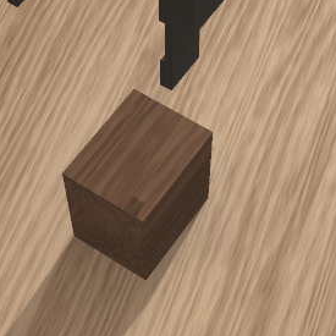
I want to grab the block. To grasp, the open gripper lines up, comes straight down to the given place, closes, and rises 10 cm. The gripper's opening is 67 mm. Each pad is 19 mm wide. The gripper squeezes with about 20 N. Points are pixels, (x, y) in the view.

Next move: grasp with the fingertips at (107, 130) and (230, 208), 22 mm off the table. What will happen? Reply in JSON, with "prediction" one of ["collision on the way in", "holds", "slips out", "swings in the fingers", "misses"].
{"prediction": "holds"}
